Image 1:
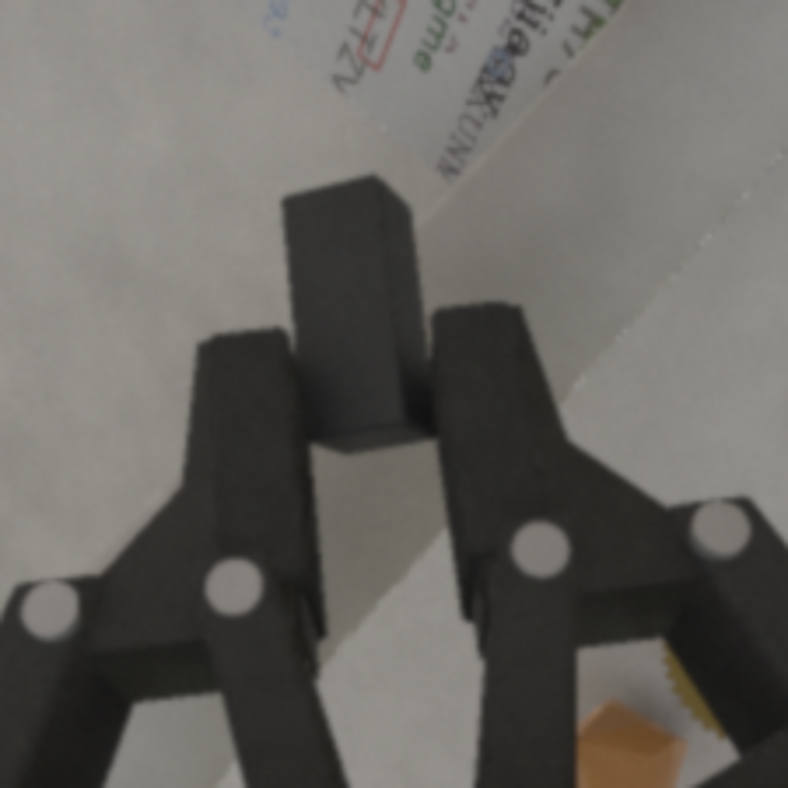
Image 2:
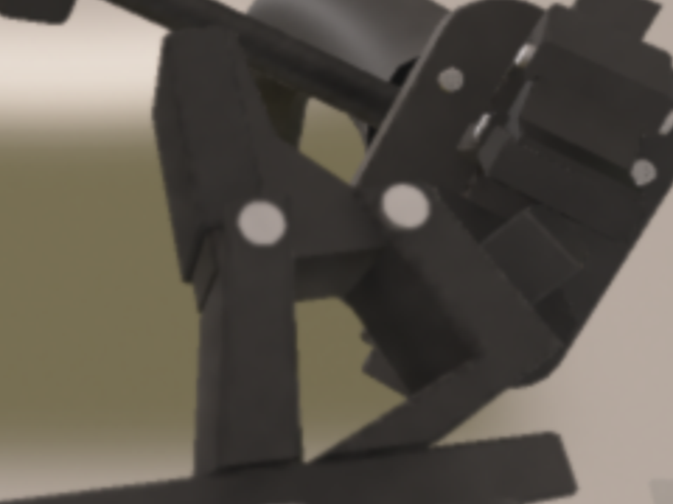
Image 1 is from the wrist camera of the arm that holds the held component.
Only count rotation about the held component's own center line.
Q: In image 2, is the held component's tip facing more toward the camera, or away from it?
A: toward
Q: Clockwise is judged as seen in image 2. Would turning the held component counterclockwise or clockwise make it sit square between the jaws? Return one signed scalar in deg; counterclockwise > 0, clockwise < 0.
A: 20
